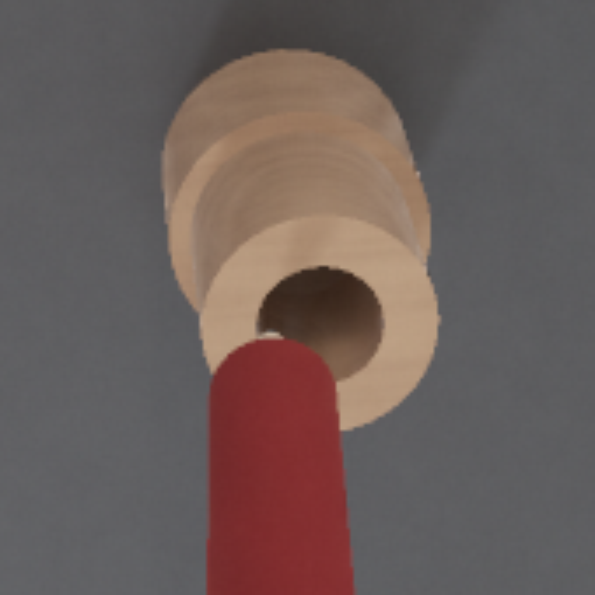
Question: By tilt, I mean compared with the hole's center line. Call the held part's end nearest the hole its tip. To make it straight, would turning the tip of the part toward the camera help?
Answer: Yes

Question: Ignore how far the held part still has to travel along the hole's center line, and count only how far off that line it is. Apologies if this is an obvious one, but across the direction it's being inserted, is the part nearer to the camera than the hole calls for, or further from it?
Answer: nearer

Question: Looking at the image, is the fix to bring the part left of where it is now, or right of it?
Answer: The fix is to bring it right.

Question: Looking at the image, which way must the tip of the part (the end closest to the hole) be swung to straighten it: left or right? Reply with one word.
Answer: left
